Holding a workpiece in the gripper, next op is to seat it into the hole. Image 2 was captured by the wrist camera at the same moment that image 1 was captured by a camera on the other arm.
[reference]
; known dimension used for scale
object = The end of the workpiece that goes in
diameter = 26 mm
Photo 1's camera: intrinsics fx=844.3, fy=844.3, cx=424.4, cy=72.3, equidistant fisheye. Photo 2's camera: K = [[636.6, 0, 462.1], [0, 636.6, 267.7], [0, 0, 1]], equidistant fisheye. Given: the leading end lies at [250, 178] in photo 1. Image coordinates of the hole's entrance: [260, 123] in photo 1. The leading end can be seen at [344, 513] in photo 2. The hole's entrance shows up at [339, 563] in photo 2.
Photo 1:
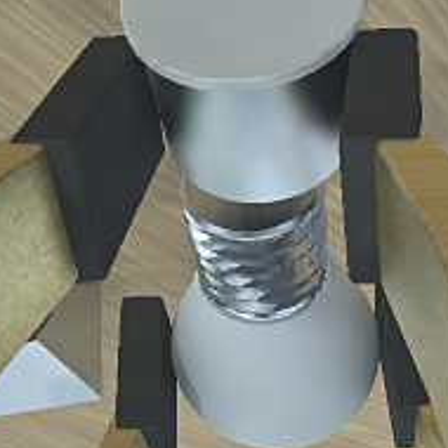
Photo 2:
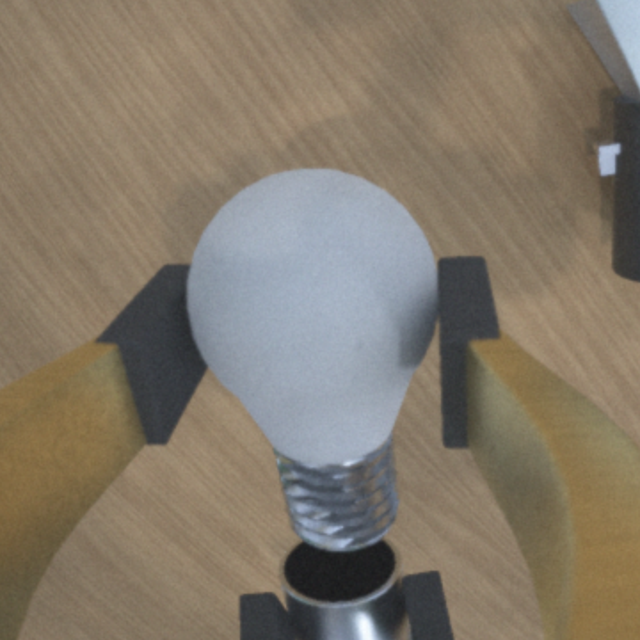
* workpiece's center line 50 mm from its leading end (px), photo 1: [273, 334]
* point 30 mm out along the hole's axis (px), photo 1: [275, 223]
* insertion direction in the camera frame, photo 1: [0.06, -0.66, -0.75]
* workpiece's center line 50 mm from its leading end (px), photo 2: [316, 320]
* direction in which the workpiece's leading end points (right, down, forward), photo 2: [0.01, 0.92, 0.39]
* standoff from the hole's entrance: 15 mm
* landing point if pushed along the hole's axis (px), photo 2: [352, 563]
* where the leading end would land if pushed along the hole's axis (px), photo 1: [241, 124]

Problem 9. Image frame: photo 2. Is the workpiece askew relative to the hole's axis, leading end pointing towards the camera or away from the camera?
away

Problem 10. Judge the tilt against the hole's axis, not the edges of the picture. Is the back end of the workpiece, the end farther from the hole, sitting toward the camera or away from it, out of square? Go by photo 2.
Toward the camera

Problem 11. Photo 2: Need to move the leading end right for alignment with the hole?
no

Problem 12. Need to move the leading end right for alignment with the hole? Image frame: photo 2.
no

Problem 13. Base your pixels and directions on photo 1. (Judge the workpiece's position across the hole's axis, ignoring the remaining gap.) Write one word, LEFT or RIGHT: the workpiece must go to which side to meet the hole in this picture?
RIGHT

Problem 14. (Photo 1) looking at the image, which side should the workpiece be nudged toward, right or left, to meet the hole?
right
